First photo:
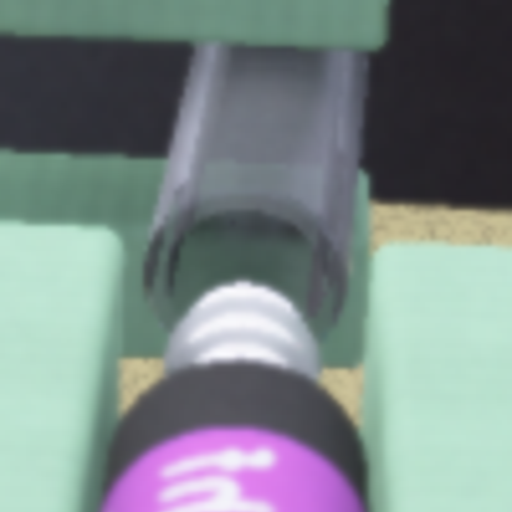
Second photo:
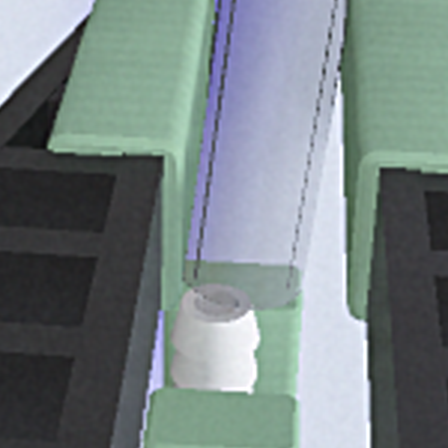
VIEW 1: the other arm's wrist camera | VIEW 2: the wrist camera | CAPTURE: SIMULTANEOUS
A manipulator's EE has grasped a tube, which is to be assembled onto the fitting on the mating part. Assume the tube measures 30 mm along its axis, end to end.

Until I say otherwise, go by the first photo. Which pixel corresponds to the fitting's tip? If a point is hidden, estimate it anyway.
(243, 340)
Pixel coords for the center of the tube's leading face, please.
(245, 281)
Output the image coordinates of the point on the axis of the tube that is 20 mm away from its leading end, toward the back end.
(270, 127)
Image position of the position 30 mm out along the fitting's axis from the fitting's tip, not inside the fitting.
(252, 149)
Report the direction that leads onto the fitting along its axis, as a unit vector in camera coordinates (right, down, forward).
[-0.05, 0.38, -0.92]
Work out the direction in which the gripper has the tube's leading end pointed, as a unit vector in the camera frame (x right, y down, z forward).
[-0.10, 0.46, -0.88]
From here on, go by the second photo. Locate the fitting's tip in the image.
(216, 303)
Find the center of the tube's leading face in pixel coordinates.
(241, 279)
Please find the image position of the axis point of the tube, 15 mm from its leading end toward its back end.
(265, 126)
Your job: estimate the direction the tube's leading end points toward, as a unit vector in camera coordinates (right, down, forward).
[-0.13, 0.92, 0.37]
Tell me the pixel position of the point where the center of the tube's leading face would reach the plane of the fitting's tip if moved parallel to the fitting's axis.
(240, 305)
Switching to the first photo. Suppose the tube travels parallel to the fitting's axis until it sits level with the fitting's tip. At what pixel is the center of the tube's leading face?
(244, 301)
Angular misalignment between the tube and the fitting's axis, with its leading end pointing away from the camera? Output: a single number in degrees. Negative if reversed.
5
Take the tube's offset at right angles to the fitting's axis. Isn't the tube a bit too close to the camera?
Yes
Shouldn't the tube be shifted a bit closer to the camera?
No
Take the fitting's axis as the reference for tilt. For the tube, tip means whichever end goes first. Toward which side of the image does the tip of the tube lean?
Left
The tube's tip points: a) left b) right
a
